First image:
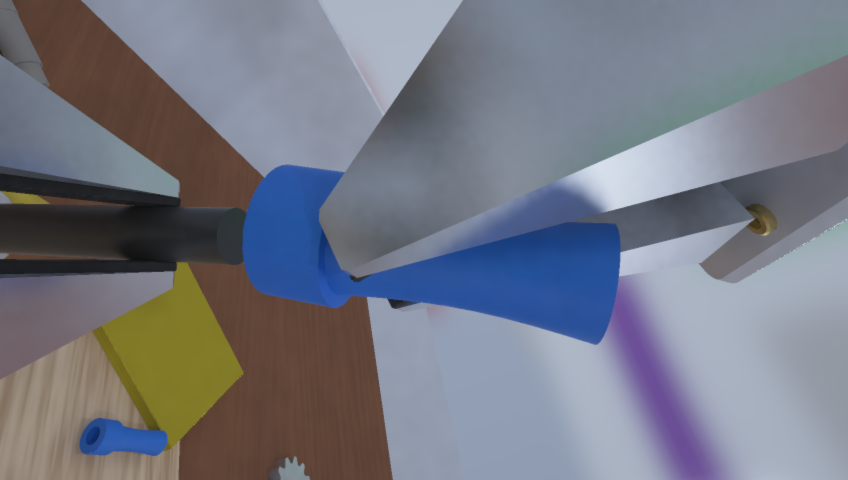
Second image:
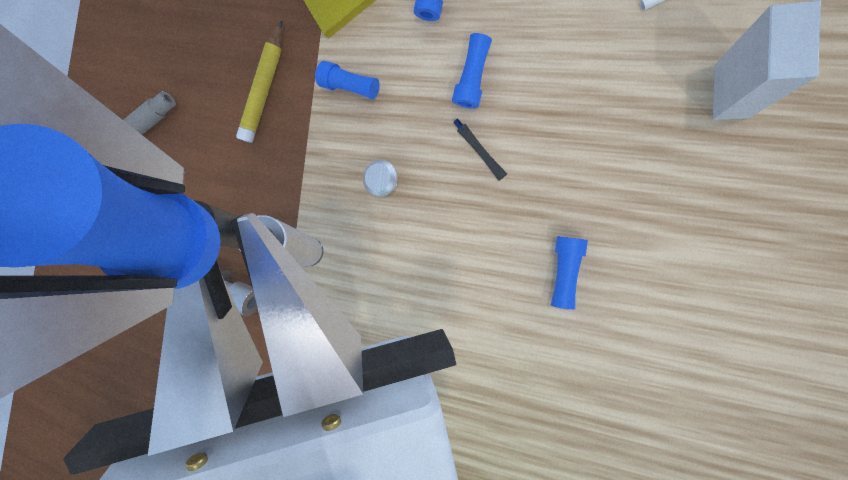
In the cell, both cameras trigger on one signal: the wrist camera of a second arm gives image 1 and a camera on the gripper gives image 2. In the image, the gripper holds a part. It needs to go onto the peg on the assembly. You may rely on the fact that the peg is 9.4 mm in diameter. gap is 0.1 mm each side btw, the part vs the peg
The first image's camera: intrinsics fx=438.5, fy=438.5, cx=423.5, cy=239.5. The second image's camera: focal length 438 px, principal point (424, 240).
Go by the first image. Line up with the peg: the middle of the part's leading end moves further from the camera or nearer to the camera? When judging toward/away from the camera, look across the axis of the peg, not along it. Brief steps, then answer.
The first image: leading end at (281, 229), peg at (236, 236)
The second image: leading end at (170, 243), peg at (193, 220)
Let g be the gap along the axis, d the offset away from the first image's camera, and s the offset downward in the first image
s ≈ -1.3 mm
In the first image it looks 6.0 mm out along the axis: 0.81 g + 0.58 d + 0.01 s = 6.0
In the second image it looks 5.6 mm across the axis (down is positive): -0.85 d - 0.52 s = 5.6
Solving: g = 11.6 mm, d = -5.8 mm
Answer: Further
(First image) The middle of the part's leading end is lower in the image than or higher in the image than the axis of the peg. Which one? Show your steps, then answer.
Leading end at (281, 229), peg at (236, 236)
Gap along the axis ≈ 11.5 mm
Pushed straight on, it lands at (212, 227)
Its miss has a component of 8.0 px toward the top of the picture
Scale that way ≈ 6.33 px/mm
Offset = 8.0 / 6.33 = 1.3 mm
Answer: Higher
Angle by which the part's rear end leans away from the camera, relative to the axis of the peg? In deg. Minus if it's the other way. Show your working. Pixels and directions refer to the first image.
If it were straight, the part would be seen about 60° from end-on
It's seen about 61° from end-on
Its rear end leans 61 - 60 = 1° further from the camera, so its leading end points nearer to the camera
Answer: 1
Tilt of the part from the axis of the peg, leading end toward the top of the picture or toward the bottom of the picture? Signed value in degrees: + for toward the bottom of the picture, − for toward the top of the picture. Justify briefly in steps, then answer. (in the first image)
Leading end at (281, 229)
30 mm back along its center line: (486, 264)
If it were straight, that would be at (488, 236)
The difference has a component of 28.2 px toward the bottom of the picture
At about 7.59 px/mm, that's 28.2 / 7.59 = 3.7 mm
Its rear end leans asin(3.7 / 30) = 7° that way, so its leading end points toward the top of the picture
Answer: -7
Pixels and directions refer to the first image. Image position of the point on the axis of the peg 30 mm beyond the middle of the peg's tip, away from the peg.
(413, 242)
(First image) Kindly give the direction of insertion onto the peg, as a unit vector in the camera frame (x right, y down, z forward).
[-0.98, -0.03, 0.21]
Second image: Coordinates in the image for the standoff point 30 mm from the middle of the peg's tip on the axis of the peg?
(114, 199)
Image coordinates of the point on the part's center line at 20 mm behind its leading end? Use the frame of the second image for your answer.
(126, 228)
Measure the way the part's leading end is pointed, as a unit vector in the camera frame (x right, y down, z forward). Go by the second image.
[-0.21, 0.12, 0.97]
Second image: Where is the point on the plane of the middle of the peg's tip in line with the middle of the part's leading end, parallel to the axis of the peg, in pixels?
(194, 246)
